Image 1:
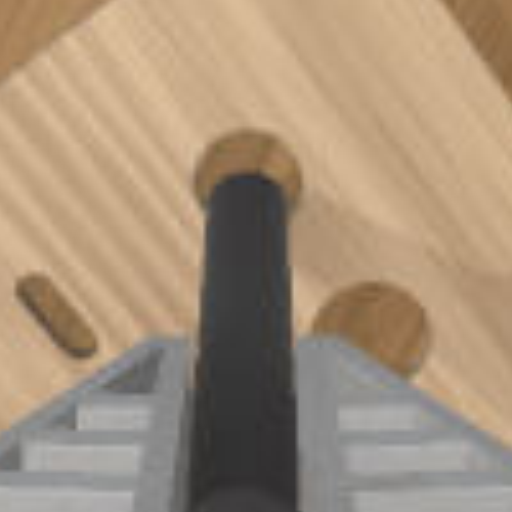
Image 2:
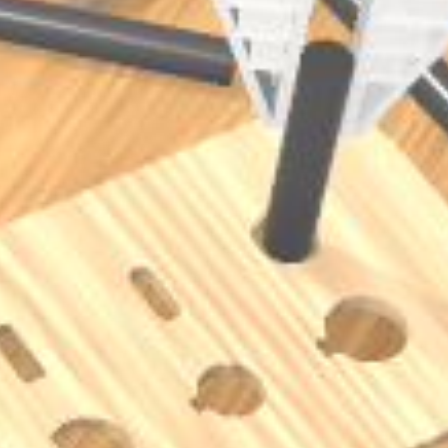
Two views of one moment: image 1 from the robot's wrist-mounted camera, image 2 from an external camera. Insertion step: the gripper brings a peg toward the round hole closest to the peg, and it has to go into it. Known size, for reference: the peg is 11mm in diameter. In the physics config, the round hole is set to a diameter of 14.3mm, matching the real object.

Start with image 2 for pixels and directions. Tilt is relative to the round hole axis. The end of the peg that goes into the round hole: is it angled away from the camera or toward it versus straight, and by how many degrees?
Away from the camera, 8.7°
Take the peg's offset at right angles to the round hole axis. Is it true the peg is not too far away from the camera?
Yes
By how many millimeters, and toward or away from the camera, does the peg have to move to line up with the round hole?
2.9 mm away from the camera.
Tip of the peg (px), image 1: (247, 206)
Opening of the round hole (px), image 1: (249, 183)
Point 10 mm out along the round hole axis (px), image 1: (250, 206)
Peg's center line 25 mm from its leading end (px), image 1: (245, 302)
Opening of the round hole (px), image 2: (288, 235)
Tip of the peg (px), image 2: (287, 241)
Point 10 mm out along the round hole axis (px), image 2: (294, 204)
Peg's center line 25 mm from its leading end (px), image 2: (301, 177)
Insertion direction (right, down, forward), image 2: [-0.02, 0.60, 0.80]
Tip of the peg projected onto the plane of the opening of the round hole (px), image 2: (286, 245)
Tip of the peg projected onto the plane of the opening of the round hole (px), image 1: (247, 203)
